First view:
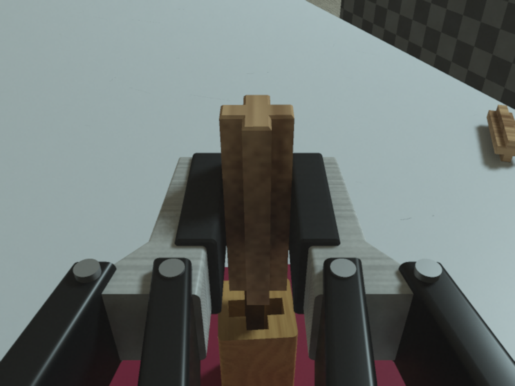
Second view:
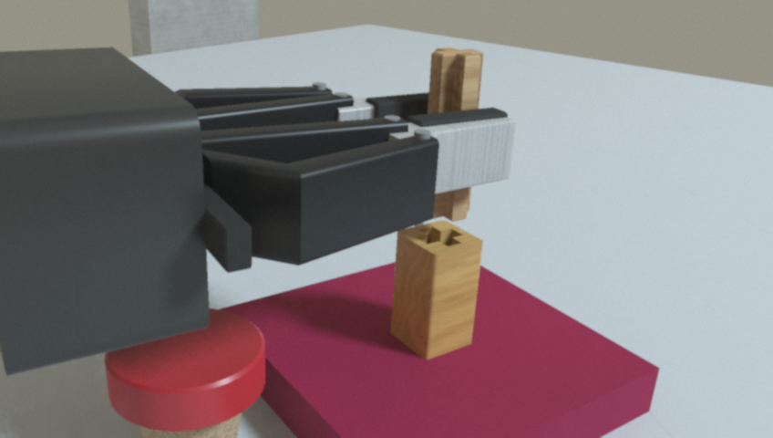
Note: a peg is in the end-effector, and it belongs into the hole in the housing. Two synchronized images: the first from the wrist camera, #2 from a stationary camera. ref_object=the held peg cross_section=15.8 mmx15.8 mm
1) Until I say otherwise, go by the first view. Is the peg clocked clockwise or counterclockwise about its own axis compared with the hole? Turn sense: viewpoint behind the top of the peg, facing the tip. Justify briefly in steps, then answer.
Across its tip, its midline runs from [232, 284] to [284, 284]
Matched to the hole, that would run from [232, 285] to [283, 282]
So it's rolled about 4° clockwise
Answer: Clockwise
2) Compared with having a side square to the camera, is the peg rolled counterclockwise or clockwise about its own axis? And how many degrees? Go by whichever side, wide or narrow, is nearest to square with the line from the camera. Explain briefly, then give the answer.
Across its tip, its midline runs from [232, 284] to [284, 284]
Square to the camera, that would run from [232, 284] to [284, 283]
So it's rolled about 0°
Answer: 0°
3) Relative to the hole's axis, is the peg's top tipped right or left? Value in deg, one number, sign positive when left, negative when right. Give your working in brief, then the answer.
Tip at [258, 284]
50 mm back along its center line: [256, 127]
If it were straight, that would be at [258, 126]
The difference has a component of 1.3 px left
At about 4.56 px/mm, that's 1.3 / 4.56 = 0.3 mm
Its top leans asin(0.3 / 50) = 0° that way
Answer: 0
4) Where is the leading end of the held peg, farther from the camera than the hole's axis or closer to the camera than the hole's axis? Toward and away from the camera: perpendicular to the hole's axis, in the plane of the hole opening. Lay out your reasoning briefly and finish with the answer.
The first view: tip at [258, 284], hole at [255, 307]
The second view: tip at [445, 213], hole at [439, 236]
Let g be the gap along the axis, d the offset away from the first view's camera, and s the offset to the right in the first view
s ≈ 0.6 mm
In the first view it looks 6.4 mm out along the axis: 0.65 g + 0.76 d = 6.4
In the second view it looks 8.0 mm out along the axis: 0.92 g + 0.24 d - 0.32 s = 8.0
Solving: g = 8.6 mm, d = 1.0 mm
Answer: Farther
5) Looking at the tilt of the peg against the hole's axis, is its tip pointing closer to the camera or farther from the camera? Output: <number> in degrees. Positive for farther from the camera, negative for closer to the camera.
1
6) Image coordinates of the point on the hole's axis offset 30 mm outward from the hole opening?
[255, 228]
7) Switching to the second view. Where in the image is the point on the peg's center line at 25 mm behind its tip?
[450, 142]
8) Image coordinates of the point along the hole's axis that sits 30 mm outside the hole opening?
[447, 153]
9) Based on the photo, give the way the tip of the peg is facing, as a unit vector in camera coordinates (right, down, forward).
[-0.04, 0.92, 0.39]
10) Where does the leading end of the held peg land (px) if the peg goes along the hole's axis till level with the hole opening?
[443, 236]
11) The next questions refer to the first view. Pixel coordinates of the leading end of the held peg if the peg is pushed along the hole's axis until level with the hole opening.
[258, 304]
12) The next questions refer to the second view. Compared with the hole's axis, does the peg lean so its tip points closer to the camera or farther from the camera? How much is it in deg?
0°
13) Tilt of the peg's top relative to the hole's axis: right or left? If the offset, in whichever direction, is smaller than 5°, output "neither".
neither
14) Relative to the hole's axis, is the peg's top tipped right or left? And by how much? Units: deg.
1° left
